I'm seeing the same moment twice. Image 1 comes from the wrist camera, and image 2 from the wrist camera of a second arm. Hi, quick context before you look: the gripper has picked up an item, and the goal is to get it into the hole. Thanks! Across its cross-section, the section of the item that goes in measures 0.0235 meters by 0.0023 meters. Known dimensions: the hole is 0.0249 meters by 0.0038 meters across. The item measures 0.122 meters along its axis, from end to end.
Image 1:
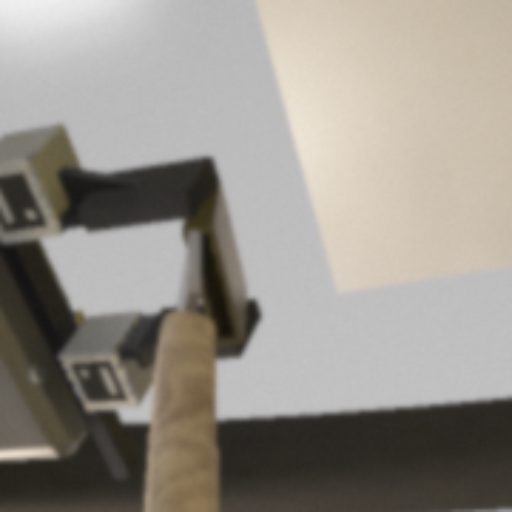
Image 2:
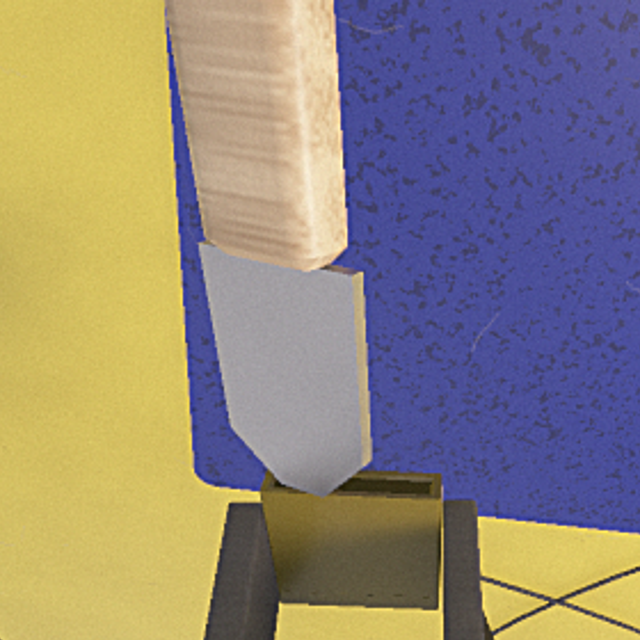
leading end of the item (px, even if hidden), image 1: [186, 267]
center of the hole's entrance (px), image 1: [214, 289]
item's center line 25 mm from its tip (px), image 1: [184, 324]
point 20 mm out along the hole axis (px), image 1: [208, 335]
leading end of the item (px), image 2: [304, 489]
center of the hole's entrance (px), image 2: [353, 482]
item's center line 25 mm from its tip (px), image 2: [286, 330]
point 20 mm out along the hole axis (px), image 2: [343, 368]
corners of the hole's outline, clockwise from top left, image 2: [277, 471], [431, 479], [430, 493], [272, 485]
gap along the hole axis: 1.5 mm
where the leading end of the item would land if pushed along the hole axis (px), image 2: [305, 496]
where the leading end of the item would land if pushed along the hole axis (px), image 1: [187, 264]
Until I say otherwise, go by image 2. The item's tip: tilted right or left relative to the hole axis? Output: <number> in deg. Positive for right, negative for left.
-1
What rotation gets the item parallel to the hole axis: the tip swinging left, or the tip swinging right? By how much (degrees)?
1° right
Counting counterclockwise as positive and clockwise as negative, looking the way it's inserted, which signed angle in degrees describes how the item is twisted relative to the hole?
-25°
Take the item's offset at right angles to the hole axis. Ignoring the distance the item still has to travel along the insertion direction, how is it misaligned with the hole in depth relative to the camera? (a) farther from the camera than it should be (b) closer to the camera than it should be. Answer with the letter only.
b
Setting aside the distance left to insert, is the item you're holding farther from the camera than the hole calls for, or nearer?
Nearer
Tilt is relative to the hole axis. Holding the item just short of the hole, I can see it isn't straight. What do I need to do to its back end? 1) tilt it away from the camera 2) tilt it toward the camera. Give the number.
2
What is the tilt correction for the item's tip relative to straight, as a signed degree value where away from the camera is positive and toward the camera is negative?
+4°
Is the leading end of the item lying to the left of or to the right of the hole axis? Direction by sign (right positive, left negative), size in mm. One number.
-7.5
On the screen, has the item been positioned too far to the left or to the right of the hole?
It has been positioned too far to the left.
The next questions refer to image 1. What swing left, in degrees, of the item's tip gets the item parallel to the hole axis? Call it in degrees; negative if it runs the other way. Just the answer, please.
-4
